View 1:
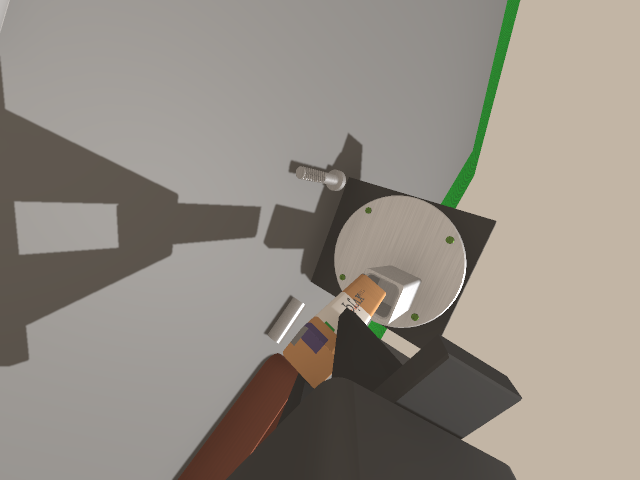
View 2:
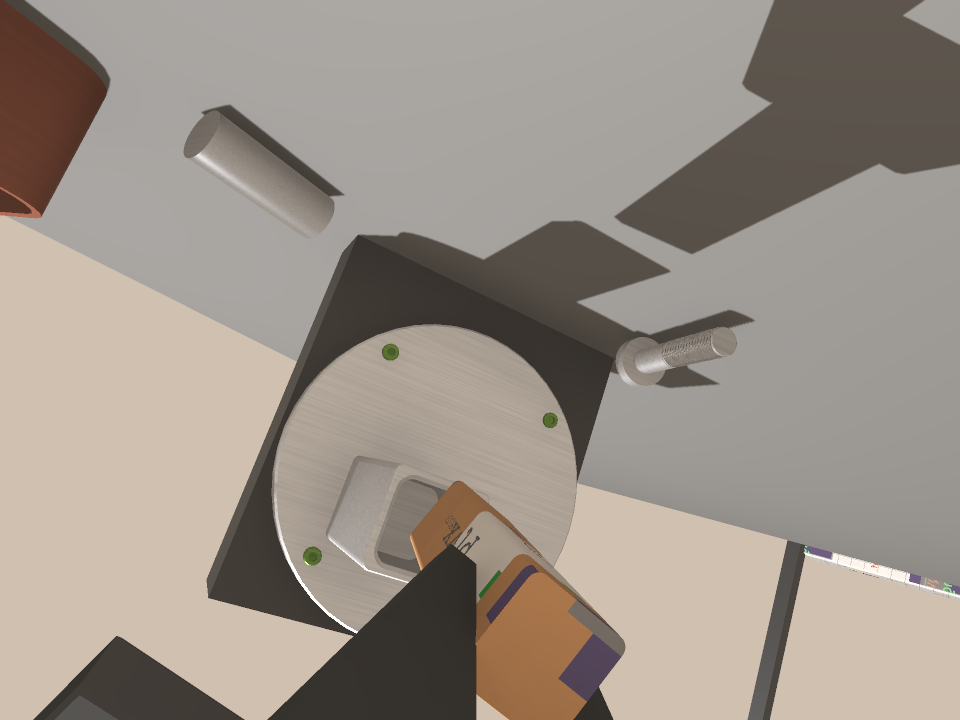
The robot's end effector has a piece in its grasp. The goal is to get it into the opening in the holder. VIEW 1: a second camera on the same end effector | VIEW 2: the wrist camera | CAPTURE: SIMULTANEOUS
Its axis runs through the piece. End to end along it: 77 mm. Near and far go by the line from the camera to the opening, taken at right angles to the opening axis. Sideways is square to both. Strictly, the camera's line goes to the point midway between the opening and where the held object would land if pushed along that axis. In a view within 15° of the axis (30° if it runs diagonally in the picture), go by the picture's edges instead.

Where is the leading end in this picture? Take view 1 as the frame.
(365, 293)
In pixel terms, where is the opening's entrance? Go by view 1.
(376, 295)
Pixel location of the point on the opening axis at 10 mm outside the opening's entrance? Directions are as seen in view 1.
(371, 297)
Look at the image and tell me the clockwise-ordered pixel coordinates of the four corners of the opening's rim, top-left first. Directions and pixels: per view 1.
(368, 272), (399, 288), (385, 320), (356, 302)
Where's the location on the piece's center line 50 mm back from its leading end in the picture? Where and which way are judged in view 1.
(335, 327)
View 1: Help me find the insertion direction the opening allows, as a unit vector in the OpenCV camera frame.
[0.55, 0.04, 0.84]
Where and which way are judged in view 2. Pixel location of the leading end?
(461, 531)
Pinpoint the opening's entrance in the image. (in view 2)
(429, 530)
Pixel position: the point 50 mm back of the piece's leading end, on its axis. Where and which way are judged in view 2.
(503, 598)
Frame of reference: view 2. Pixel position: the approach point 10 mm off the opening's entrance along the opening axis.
(440, 536)
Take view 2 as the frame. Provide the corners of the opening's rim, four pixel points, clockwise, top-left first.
(405, 475), (479, 502), (452, 585), (374, 561)
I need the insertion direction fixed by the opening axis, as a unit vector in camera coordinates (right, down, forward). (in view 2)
[-0.40, 0.08, 0.91]
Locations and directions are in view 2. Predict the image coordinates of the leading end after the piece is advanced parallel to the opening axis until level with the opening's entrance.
(441, 523)
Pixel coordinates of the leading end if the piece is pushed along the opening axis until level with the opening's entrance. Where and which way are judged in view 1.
(374, 290)
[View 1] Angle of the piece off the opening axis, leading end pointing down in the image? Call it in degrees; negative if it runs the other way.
-13
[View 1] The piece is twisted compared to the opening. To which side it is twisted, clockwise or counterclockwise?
Clockwise
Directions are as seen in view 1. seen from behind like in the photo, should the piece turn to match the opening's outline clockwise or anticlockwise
anticlockwise
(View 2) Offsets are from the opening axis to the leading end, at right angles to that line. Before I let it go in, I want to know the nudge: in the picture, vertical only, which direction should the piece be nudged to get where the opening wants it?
Down
